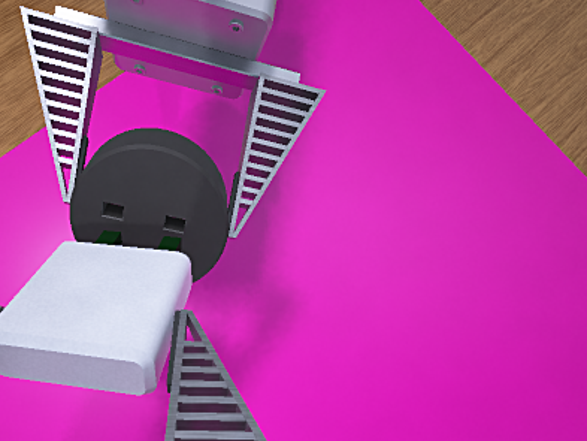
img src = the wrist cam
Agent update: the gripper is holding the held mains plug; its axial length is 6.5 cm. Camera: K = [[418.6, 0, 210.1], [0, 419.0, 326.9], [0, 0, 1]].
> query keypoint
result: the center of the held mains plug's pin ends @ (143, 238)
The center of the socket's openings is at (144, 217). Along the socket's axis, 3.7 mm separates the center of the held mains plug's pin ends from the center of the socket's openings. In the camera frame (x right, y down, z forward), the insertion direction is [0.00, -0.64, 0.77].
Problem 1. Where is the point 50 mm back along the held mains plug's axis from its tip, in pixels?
(89, 328)
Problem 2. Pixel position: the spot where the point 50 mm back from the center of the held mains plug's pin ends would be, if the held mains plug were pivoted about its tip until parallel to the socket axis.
(119, 328)
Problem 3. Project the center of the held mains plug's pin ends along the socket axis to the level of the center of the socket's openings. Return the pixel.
(144, 233)
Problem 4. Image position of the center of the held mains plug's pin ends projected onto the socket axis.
(142, 222)
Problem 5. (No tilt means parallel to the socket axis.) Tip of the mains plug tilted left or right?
Right
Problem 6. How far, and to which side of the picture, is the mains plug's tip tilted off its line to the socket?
9° to the right
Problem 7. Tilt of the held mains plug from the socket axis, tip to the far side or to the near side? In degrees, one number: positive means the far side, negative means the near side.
-4
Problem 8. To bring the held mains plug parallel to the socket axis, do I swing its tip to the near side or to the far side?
far side
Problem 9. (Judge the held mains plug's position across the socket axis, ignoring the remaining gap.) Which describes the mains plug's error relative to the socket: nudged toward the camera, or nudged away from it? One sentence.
It's nudged away from the camera.
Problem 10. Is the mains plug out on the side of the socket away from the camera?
Yes
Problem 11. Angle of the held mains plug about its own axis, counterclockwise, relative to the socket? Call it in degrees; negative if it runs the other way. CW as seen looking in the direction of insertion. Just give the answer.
12
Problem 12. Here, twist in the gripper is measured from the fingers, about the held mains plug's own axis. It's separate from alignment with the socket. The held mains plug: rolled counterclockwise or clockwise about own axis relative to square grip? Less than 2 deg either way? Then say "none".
none
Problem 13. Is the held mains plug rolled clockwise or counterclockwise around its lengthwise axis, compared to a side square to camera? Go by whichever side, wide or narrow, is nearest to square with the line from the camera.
counterclockwise
